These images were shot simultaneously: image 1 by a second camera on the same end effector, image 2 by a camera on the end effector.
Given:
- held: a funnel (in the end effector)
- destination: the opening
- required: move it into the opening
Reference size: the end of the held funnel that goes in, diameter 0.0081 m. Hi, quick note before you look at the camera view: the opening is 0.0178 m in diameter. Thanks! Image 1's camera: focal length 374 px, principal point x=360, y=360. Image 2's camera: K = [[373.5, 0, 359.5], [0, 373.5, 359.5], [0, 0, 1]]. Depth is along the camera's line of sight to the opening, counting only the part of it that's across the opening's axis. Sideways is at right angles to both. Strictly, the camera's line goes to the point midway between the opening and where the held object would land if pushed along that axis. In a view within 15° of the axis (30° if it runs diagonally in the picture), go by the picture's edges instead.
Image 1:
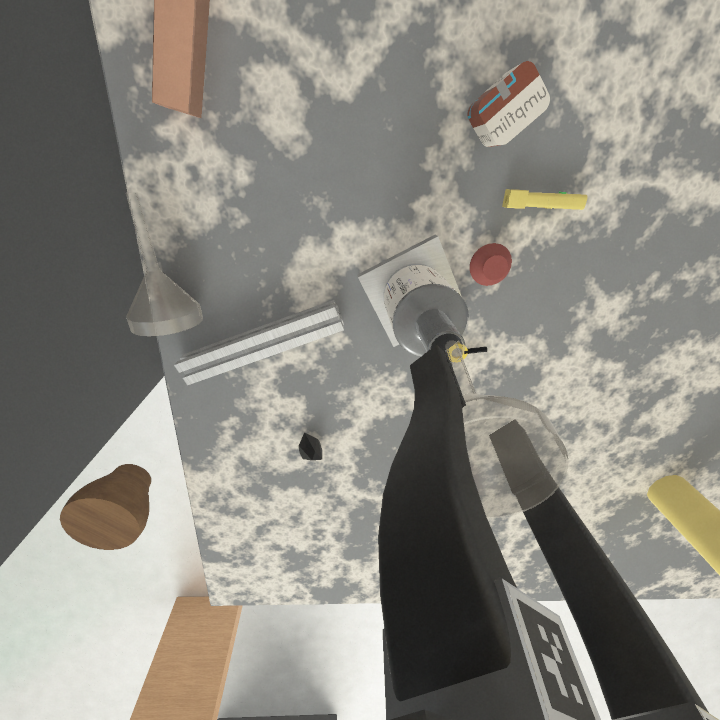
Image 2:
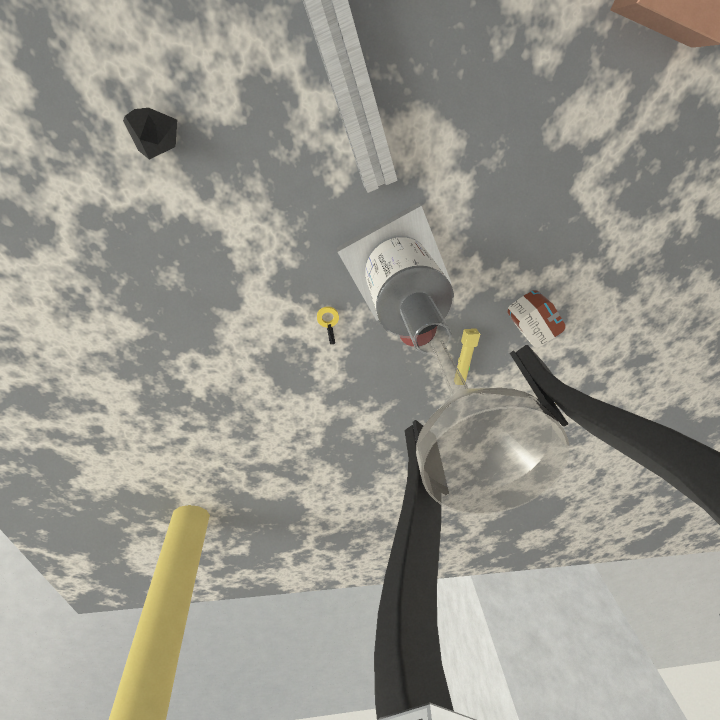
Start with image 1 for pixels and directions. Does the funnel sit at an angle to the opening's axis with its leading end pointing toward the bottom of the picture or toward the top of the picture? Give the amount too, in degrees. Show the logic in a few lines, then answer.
Leading end at x=451, y=345
50 mm back along its center line: x=469, y=402
If it were straight, that would be at x=483, y=395
The difference has a component of 7.7 px toward the bottom of the picture
At about 2.03 px/mm, that's 7.7 / 2.03 = 3.8 mm
Its rear end leans asin(3.8 / 50) = 4° that way, so its leading end points toward the top of the picture
So: up, 4°
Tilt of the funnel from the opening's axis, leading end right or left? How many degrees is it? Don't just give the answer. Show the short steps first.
Leading end at x=451, y=345
50 mm back along its center line: x=469, y=402
If it were straight, that would be at x=483, y=395
The difference has a component of 12.3 px left
At about 2.33 px/mm, that's 12.3 / 2.33 = 5.3 mm
Its rear end leans asin(5.3 / 50) = 6° that way, so its leading end points right
So: right, 6°
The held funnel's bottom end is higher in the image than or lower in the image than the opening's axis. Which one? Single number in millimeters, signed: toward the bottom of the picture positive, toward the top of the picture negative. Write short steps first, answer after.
Leading end at x=451, y=345, opening at x=446, y=348
Gap along the axis ≈ 1.4 mm
Pushed straight in, it lands at x=450, y=344
Its miss has a component of 3.9 px toward the top of the picture
Scale that way ≈ 1.68 px/mm
Offset = 3.9 / 1.68 = 2.3 mm
So: -2.3
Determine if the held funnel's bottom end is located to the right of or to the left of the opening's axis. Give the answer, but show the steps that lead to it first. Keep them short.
Leading end at x=451, y=345, opening at x=446, y=348
Gap along the axis ≈ 1.4 mm
Pushed straight in, it lands at x=450, y=344
Its miss has a component of 3.7 px right
Scale that way ≈ 1.82 px/mm
Offset = 3.7 / 1.82 = 2.0 mm
So: right
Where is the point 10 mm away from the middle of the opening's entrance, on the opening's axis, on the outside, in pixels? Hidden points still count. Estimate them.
x=451, y=356
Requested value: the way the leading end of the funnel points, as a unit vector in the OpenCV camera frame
[0.06, -0.52, 0.86]
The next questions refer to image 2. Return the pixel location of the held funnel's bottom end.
x=437, y=343
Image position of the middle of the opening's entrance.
x=432, y=339
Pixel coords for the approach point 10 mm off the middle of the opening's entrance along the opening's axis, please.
x=437, y=349
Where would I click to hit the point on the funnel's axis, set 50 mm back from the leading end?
x=462, y=397
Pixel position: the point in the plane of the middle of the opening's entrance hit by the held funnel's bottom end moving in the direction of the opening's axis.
x=436, y=341
